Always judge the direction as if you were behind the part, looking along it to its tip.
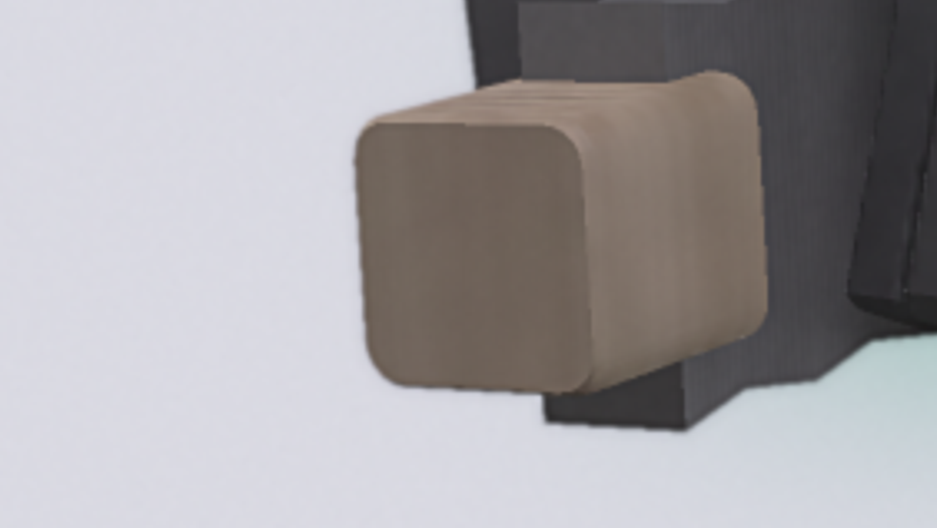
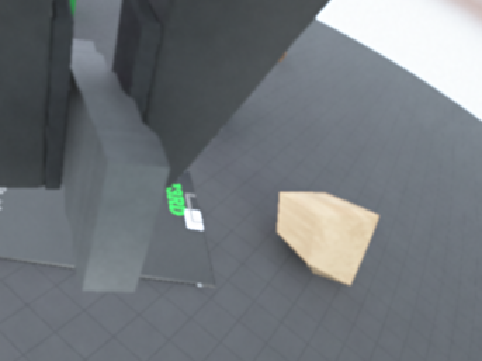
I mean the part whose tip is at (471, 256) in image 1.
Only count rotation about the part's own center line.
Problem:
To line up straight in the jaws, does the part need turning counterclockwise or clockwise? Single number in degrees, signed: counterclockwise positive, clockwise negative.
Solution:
5
